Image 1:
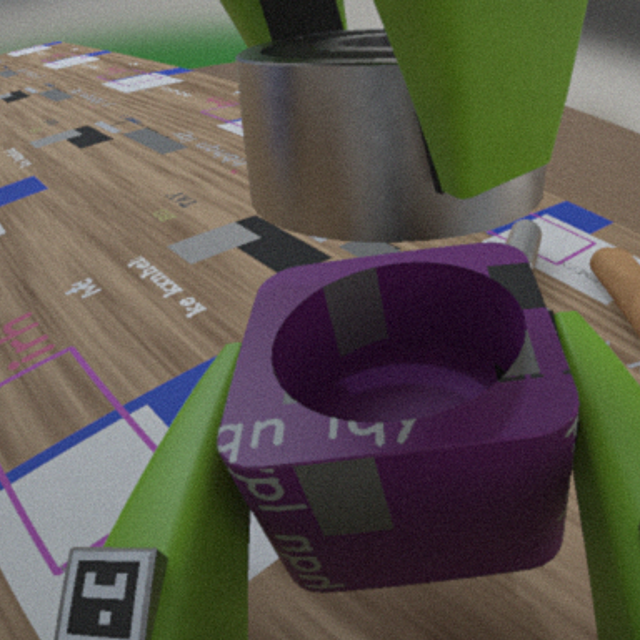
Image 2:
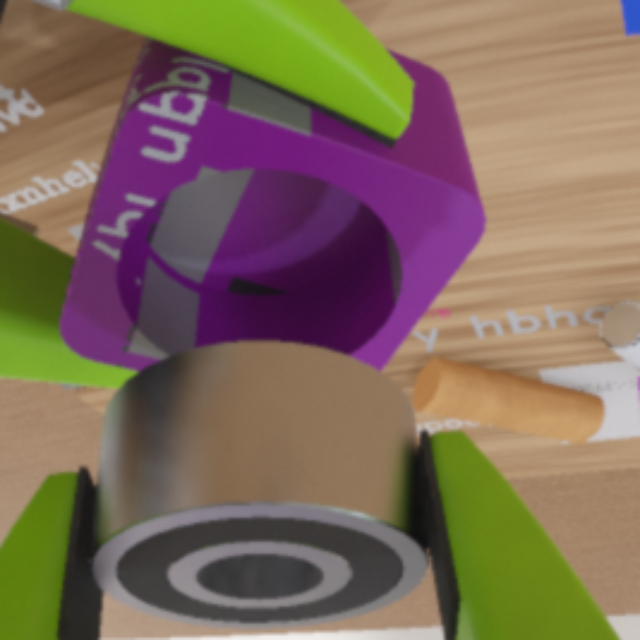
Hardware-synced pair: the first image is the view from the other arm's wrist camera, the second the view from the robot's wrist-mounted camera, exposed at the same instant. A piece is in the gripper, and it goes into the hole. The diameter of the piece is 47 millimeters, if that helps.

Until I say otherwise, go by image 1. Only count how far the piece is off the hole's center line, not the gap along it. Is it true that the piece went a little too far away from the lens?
Yes
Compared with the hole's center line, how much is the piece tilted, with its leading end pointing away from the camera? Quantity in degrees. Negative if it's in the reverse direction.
-2
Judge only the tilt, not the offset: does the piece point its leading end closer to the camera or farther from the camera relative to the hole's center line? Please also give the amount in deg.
2 degrees closer
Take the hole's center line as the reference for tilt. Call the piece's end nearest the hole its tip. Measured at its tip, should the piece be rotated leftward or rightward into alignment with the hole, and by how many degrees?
Rightward, 6°
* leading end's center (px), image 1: (397, 180)
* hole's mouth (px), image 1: (396, 328)
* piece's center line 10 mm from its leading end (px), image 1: (396, 121)
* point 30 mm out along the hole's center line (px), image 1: (371, 179)
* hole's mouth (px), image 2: (259, 285)
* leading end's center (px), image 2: (259, 435)
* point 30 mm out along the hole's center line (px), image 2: (255, 425)
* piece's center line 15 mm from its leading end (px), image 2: (259, 526)
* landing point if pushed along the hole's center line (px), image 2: (261, 303)
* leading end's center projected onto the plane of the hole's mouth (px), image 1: (416, 320)
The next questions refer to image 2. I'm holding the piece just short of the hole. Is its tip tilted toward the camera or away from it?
Toward the camera.
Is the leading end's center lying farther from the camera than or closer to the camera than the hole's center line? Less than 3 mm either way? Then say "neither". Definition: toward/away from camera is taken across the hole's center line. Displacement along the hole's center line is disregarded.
farther
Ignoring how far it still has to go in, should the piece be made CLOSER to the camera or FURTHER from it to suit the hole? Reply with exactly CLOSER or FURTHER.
CLOSER
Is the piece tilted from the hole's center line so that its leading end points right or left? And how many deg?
0 degrees
